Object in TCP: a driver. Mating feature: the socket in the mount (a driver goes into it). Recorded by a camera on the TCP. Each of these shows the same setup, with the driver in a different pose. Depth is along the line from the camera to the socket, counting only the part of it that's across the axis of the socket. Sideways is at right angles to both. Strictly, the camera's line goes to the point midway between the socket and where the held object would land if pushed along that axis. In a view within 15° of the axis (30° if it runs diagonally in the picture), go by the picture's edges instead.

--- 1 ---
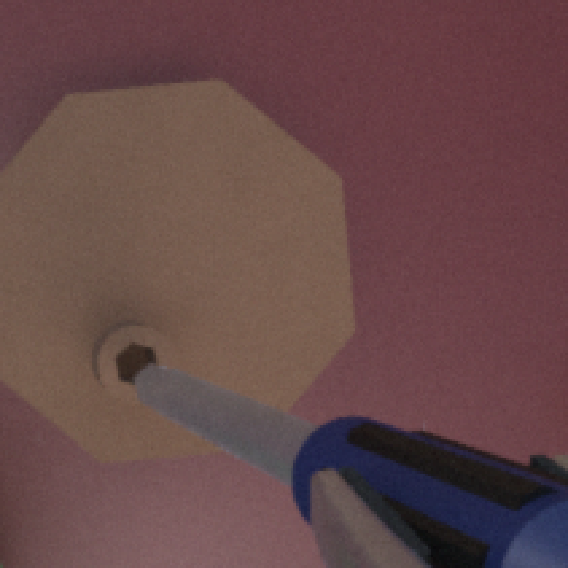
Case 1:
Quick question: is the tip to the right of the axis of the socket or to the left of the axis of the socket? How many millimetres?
right, 1.5 mm
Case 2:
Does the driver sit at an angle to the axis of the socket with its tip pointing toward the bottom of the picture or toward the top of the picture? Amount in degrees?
0°
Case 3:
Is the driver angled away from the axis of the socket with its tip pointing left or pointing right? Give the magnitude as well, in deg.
left, 7°
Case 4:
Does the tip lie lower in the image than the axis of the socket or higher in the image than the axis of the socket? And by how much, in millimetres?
lower, 2.7 mm
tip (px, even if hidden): [154, 384]

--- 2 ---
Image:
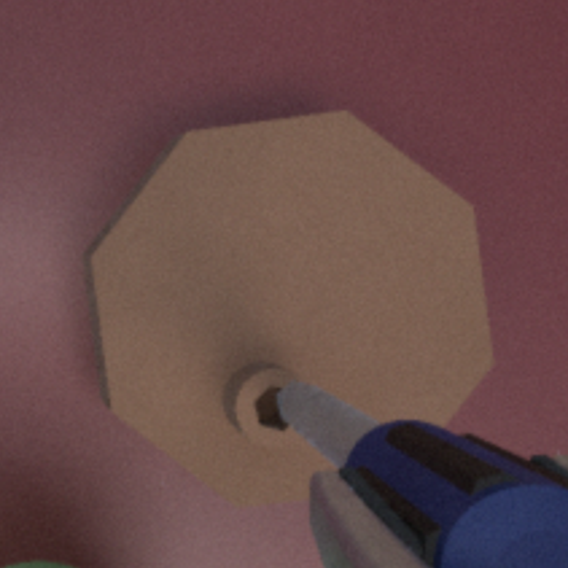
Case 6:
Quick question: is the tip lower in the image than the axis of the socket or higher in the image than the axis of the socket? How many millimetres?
higher, 3.3 mm
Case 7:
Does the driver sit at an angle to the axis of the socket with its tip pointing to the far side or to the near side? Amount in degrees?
far side, 9°
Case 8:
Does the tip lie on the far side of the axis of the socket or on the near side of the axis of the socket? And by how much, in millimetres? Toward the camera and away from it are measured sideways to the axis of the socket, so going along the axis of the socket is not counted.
far side, 0.7 mm
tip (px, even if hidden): [298, 402]

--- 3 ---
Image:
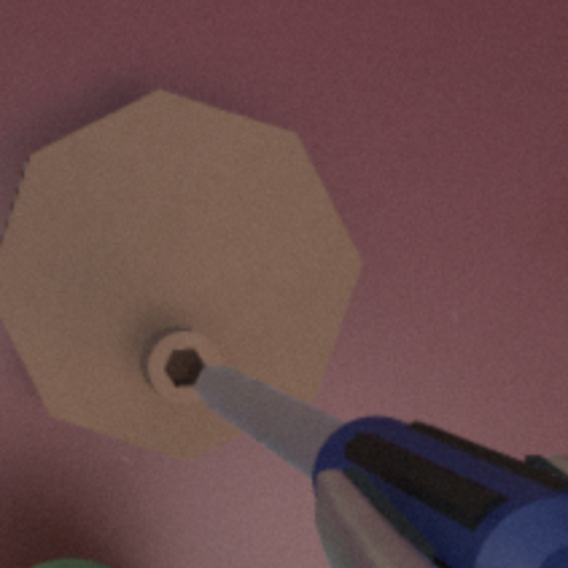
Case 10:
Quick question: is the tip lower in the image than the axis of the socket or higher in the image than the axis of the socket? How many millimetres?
0.0 mm
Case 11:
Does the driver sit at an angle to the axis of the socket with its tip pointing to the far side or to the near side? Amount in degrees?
0°
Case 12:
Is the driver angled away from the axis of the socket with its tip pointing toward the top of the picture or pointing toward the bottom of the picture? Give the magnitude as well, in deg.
0°
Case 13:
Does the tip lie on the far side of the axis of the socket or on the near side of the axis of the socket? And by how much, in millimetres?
0.0 mm
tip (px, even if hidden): [215, 385]

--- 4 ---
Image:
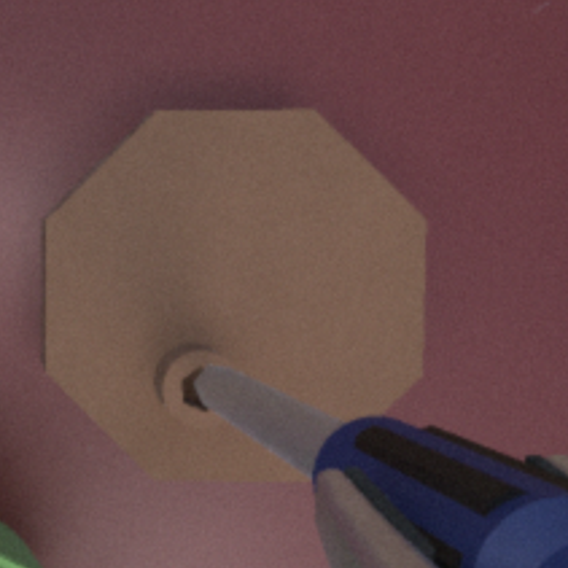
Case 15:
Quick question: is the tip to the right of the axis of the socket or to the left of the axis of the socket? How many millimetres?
right, 0.2 mm
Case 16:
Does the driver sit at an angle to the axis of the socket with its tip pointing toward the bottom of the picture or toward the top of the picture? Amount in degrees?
down, 2°
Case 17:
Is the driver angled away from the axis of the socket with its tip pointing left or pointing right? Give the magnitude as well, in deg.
left, 1°
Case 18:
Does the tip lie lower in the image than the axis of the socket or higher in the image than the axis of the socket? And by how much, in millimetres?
higher, 3.0 mm
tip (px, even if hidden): [215, 385]

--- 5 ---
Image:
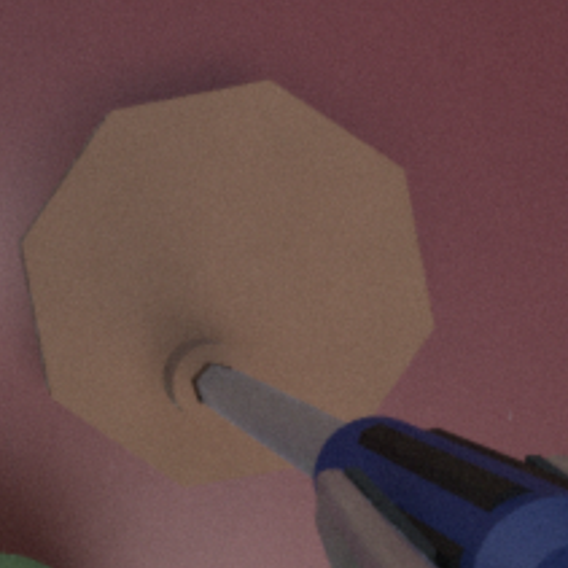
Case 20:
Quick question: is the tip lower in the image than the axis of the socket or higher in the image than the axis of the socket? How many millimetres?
higher, 0.2 mm
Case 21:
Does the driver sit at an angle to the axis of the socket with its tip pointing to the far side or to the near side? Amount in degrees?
0°
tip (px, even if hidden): [218, 385]

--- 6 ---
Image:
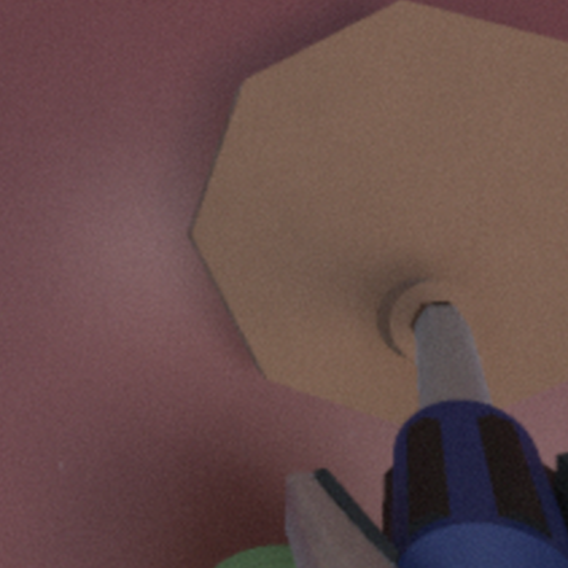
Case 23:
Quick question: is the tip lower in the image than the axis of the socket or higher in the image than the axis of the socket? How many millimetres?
higher, 0.1 mm
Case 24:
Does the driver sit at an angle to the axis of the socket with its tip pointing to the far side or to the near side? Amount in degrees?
far side, 12°
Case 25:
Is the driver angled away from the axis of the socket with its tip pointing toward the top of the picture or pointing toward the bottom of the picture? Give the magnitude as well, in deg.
up, 12°
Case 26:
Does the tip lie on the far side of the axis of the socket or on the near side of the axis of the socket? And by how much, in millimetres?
0.0 mm
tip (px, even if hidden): [441, 325]

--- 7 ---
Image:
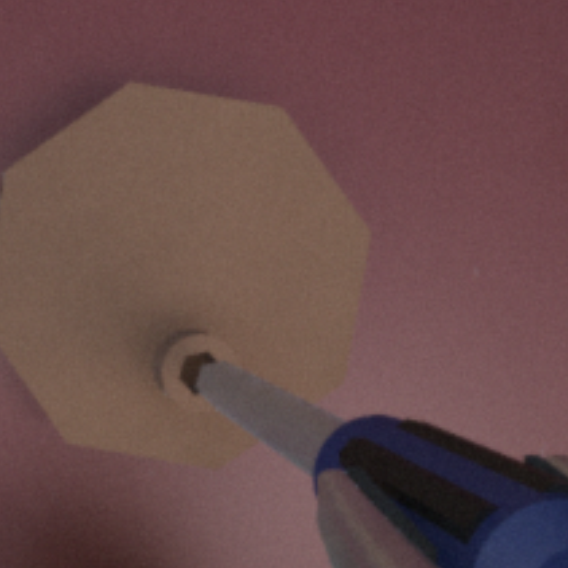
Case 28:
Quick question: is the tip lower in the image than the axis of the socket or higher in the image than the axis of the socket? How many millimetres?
higher, 0.1 mm
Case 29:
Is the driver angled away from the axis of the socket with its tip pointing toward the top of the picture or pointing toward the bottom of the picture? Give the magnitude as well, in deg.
0°
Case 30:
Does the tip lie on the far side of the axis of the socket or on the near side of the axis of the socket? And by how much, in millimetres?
far side, 0.1 mm
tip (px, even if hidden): [216, 381]

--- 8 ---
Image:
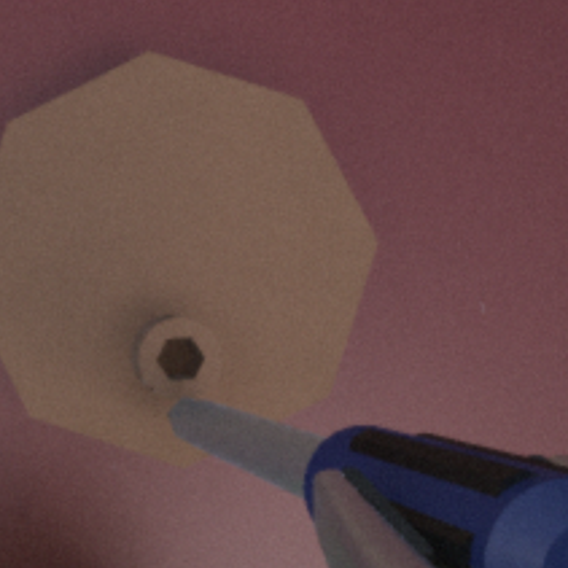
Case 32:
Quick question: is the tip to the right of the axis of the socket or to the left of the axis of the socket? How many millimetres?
right, 1.4 mm
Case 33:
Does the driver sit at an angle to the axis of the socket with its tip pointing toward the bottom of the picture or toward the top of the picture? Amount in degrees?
down, 2°
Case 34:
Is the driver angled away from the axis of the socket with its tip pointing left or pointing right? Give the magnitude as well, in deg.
left, 3°
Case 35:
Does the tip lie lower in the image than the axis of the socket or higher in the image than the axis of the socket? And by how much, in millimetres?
lower, 12.3 mm
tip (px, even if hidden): [188, 418]
